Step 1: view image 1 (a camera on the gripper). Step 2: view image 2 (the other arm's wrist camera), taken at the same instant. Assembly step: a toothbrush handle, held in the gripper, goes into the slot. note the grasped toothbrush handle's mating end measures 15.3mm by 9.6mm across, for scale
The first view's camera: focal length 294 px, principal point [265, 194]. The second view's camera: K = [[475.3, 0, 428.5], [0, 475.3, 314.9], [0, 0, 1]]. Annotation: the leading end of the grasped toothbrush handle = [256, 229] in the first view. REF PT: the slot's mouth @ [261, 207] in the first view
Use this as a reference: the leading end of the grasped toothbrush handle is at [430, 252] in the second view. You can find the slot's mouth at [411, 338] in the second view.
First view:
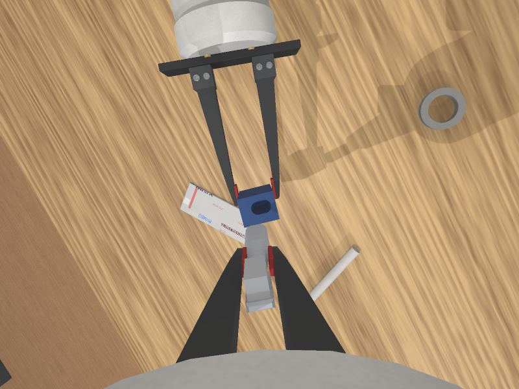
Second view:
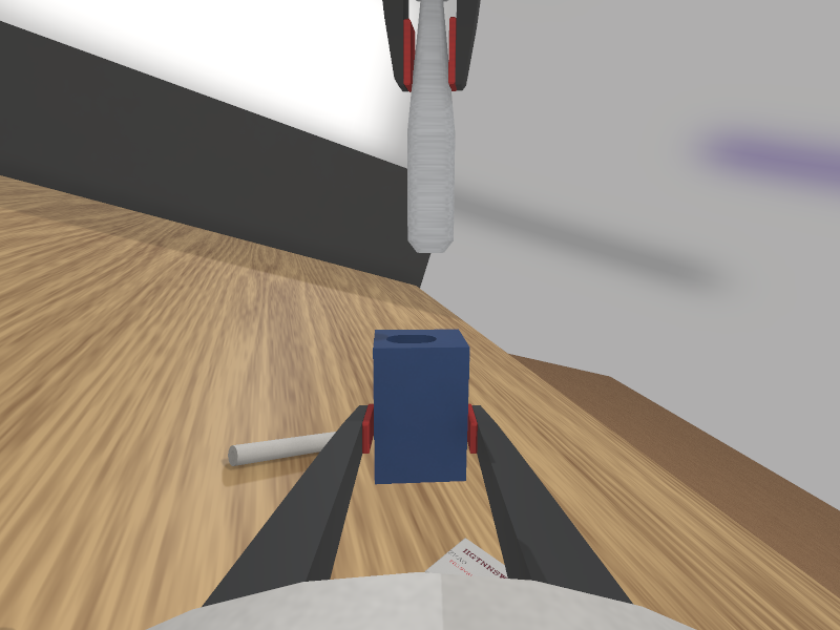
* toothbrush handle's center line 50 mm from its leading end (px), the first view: [257, 255]
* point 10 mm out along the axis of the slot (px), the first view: [261, 210]
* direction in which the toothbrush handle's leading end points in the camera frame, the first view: [-0.05, -0.17, 0.98]
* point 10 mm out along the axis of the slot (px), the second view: [411, 308]
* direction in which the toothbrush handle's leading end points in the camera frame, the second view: [0.00, 0.98, 0.20]
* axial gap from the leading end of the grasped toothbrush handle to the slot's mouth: 27 mm
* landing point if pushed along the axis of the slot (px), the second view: [429, 332]
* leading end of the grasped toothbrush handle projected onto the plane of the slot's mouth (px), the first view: [255, 220]
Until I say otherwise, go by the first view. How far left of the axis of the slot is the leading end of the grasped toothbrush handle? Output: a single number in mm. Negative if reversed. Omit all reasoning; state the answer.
4
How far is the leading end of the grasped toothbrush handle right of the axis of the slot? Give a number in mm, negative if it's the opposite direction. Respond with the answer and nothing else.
-4
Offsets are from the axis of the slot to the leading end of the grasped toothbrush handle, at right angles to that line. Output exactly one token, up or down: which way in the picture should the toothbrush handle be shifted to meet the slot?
up
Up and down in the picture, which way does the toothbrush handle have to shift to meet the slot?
Up
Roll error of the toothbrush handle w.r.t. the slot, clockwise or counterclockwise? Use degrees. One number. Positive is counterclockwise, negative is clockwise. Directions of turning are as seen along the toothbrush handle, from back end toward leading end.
-3.7
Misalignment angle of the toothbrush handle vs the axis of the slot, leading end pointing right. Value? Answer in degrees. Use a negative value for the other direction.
-0.5
